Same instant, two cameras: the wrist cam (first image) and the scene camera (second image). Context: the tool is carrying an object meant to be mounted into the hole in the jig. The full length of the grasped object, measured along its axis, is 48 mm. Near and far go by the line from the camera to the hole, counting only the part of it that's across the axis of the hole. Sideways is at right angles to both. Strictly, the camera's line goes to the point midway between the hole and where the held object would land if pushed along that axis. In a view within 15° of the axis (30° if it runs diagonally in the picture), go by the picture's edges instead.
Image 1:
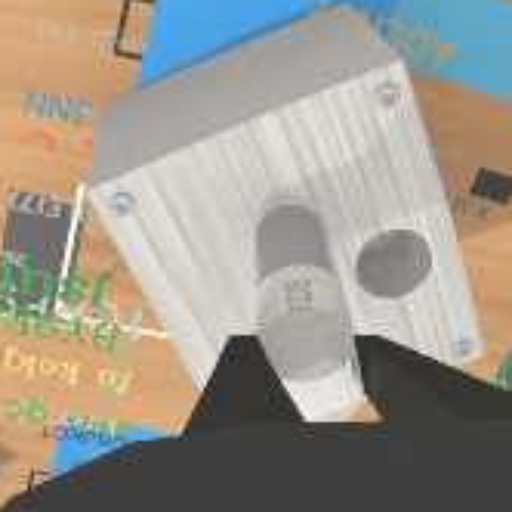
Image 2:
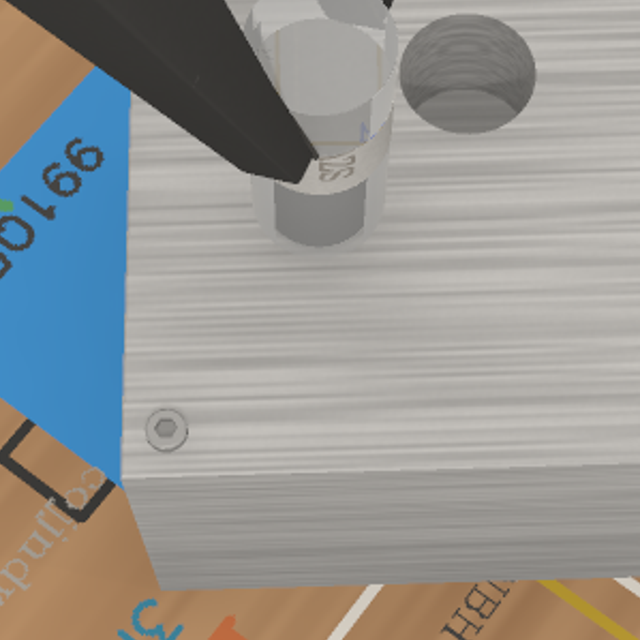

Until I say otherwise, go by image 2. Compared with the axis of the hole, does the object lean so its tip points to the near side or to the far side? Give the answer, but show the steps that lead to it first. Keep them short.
Tip at (318, 198)
30 mm back along its center line: (319, 106)
If it were straight, that would be at (307, 86)
The difference has a component of 20.1 px to the near side
At about 7.86 px/mm, that's 20.1 / 7.86 = 2.6 mm
Its rear end leans asin(2.6 / 30) = 5° that way, so its tip points to the far side
So: Far side
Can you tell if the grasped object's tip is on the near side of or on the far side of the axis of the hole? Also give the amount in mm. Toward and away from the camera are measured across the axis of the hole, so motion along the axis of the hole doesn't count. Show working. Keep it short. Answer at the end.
Image 2: tip at (318, 198), hole at (467, 73)
Image 1: tip at (289, 229), hole at (394, 264)
Let g be the gap along the axis, d the offset away from image 2's camera, and s the offset to the right in image 2
s ≈ -19.3 mm
In image 2 it looks -16.2 mm out along the axis: 0.47 g + 0.88 d + 0.06 s = -16.2
In image 1 it looks -15.7 mm out along the axis: 0.58 g + 0.09 d + 0.81 s = -15.7
Solving: g = 2.8 mm, d = -18.6 mm
So: Near side, 18.6 mm
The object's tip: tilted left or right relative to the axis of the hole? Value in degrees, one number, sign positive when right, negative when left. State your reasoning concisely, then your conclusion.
Tip at (318, 198)
30 mm back along its center line: (319, 106)
If it were straight, that would be at (307, 86)
The difference has a component of 11.4 px right
At about 8.86 px/mm, that's 11.4 / 8.86 = 1.3 mm
Its rear end leans asin(1.3 / 30) = 2° that way, so its tip points left
So: -2
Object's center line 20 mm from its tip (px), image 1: (297, 289)
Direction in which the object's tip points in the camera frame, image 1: [0.07, -0.66, 0.75]
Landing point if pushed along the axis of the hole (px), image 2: (319, 206)
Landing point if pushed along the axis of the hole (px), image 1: (287, 223)
